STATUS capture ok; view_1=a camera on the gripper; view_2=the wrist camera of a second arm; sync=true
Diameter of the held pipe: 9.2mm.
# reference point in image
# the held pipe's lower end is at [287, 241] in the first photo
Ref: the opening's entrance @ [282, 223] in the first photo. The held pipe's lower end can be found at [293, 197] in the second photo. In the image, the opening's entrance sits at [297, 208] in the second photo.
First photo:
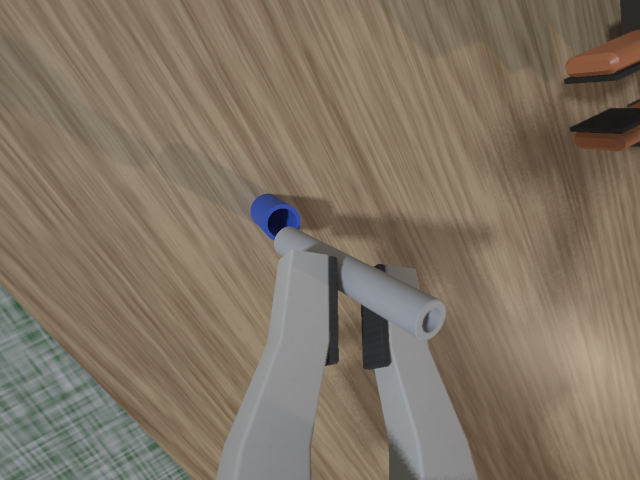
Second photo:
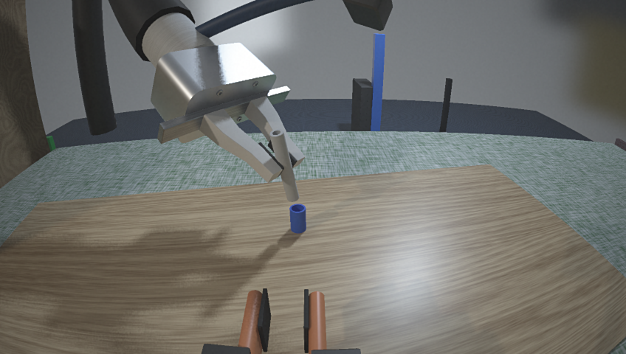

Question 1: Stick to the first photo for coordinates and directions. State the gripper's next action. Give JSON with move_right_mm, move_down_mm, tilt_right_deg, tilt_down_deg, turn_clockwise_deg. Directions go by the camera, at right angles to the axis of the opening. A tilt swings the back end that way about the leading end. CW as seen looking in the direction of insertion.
{"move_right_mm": 0.8, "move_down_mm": -3.6, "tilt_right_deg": -15, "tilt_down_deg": -3, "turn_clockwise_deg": 0}
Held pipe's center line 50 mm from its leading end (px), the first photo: [407, 307]
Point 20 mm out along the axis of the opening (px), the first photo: [302, 240]
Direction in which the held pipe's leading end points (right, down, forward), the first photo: [-0.58, -0.28, 0.77]
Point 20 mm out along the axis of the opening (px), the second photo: [296, 184]
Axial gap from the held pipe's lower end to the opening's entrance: 8 mm
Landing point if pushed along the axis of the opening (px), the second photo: [293, 206]
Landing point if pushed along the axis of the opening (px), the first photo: [280, 234]

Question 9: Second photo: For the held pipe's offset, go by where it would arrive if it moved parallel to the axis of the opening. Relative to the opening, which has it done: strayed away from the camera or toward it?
away
